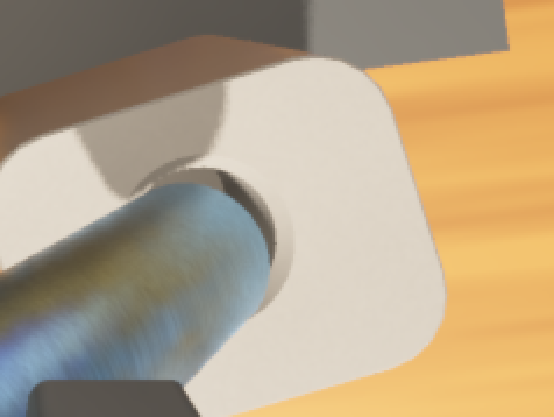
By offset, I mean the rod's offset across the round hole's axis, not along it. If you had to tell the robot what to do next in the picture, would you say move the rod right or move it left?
I'd say move it right.
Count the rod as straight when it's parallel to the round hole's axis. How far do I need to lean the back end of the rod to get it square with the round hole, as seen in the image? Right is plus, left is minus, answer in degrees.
26°
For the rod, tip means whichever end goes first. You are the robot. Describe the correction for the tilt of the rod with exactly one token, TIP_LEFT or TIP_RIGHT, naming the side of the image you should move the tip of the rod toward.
TIP_LEFT
